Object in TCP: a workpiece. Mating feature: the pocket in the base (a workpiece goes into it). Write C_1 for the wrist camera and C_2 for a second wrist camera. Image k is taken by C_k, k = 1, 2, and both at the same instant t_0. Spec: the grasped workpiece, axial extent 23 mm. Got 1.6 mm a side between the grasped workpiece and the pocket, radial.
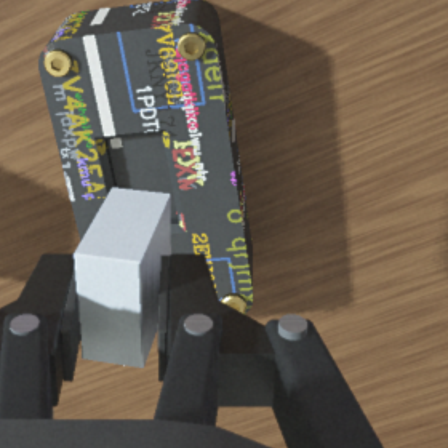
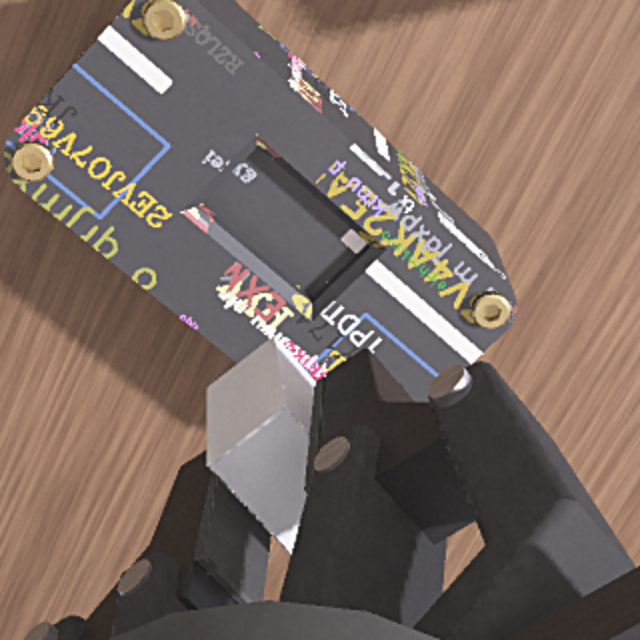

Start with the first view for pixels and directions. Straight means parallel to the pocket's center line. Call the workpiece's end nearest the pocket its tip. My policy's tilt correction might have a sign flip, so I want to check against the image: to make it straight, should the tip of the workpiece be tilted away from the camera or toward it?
The tip should be tilted away from the camera.

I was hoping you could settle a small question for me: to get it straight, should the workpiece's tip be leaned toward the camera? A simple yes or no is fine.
No

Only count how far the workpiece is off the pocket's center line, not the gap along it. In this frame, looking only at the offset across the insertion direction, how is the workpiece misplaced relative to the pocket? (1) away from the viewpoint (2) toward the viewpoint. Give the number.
2

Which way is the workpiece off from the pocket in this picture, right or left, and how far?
Right, 3.2 mm

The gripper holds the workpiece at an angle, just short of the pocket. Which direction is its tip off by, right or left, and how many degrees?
Right, 7.1 degrees

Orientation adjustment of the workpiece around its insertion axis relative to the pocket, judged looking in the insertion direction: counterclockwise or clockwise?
counterclockwise

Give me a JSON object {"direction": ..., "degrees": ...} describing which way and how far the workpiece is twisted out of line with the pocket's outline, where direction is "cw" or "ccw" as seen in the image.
{"direction": "cw", "degrees": 9.0}

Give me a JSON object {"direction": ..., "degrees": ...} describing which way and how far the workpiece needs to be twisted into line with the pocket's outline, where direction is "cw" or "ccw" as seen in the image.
{"direction": "ccw", "degrees": 9.0}
